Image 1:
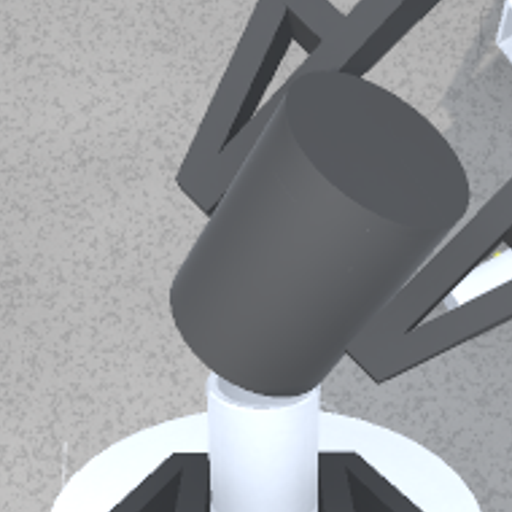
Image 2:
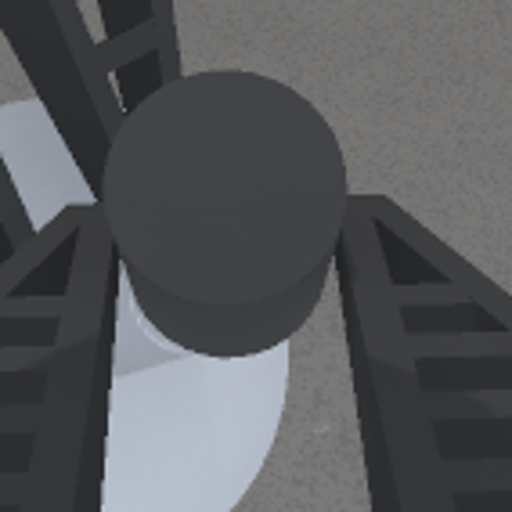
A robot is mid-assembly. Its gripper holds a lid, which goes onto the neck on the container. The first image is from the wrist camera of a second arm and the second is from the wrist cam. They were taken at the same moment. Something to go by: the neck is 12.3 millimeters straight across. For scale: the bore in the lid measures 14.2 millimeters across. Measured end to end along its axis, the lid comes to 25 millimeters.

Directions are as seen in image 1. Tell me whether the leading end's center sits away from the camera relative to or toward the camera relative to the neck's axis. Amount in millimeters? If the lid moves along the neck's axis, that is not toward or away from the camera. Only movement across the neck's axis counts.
toward, 1.2 mm

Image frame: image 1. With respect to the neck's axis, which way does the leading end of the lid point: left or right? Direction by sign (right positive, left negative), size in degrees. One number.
-27

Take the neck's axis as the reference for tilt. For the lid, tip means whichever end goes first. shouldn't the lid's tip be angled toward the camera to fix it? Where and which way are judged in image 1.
yes

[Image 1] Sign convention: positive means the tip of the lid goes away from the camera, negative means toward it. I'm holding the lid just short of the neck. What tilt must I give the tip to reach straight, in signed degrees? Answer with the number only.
-20

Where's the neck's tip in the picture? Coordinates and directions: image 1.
(263, 381)

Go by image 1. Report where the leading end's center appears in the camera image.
(251, 325)

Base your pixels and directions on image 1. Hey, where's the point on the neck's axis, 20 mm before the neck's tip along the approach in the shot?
(261, 201)

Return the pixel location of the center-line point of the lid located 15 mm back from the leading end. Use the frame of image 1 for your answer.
(324, 224)

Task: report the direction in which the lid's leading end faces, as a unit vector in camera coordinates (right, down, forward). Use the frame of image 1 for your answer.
[-0.44, 0.53, 0.72]

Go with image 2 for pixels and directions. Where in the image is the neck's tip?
(184, 291)

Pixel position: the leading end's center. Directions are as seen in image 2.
(227, 259)

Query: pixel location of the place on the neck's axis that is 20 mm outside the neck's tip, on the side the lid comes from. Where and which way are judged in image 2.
(306, 246)

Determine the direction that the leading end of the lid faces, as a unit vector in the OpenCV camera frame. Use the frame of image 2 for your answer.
[0.02, 0.27, 0.96]

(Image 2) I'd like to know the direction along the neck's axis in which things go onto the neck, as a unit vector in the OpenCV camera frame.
[-0.53, 0.24, 0.81]

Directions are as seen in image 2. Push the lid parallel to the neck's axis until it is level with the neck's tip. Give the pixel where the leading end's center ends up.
(186, 275)

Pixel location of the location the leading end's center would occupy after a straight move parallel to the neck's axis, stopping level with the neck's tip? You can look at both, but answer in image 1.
(252, 386)
